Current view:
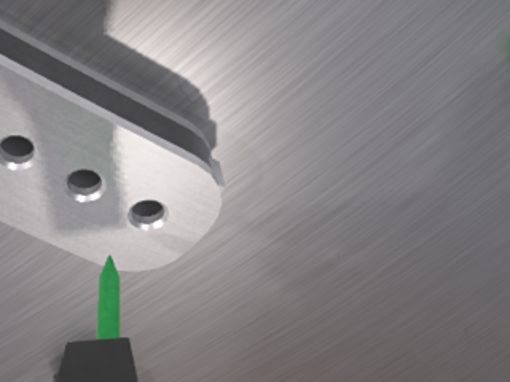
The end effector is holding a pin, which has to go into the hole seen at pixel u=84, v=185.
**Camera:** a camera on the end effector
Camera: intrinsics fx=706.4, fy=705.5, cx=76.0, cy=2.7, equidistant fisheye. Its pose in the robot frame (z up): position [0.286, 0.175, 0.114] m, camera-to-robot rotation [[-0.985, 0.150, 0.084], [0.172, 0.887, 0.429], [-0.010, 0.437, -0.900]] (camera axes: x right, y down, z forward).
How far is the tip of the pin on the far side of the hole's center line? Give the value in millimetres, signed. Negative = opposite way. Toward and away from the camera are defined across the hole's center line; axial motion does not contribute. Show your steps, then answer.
Tip at (109, 256), hole at (84, 185)
Gap along the axis ≈ 9.7 mm
Pushed straight in, it lands at (108, 220)
Its miss has a component of 35.2 px farther from the camera
Scale that way ≈ 3.88 px/mm
Offset = 35.2 / 3.88 = 9.1 mm
So: 9.1
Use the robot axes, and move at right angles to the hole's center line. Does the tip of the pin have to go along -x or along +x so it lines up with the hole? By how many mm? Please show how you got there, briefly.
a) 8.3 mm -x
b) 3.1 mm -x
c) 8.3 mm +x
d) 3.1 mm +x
Move right ≈ -4.4 mm, along [-0.99, 0.14, 0.00]
Move farther from the camera ≈ -9.1 mm, along [0.14, 0.99, 0.00]
x: -4.4 × -0.99 + -9.1 × 0.14 = 3.1 mm
So: d
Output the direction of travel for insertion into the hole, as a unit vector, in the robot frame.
[0.00, 0.00, -1.00]
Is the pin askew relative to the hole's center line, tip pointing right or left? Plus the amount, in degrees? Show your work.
Tip at (109, 256)
10 mm back along its center line: (109, 297)
If it were straight, that would be at (111, 297)
The difference has a component of 2.1 px left
At about 5.85 px/mm, that's 2.1 / 5.85 = 0.4 mm
Its tail end leans asin(0.4 / 10) = 2° that way, so its tip points right
So: Right, 2 deg
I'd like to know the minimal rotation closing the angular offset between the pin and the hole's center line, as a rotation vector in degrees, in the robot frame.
[0, -2, 0]
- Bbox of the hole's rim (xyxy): [67, 172, 102, 198]
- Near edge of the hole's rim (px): (84, 172)
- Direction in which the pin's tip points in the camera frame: [0.05, -0.44, 0.90]
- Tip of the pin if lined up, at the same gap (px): (84, 221)
